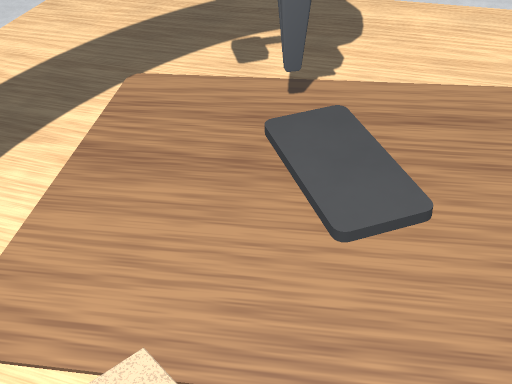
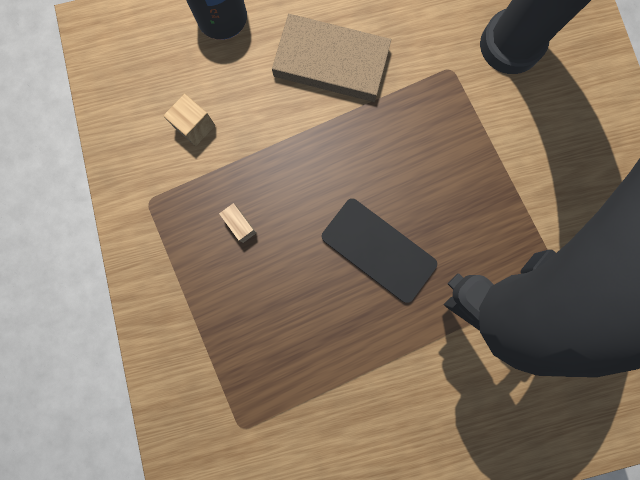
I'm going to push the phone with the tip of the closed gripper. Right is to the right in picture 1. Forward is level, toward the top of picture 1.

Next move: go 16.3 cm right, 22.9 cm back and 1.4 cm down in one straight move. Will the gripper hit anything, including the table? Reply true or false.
true
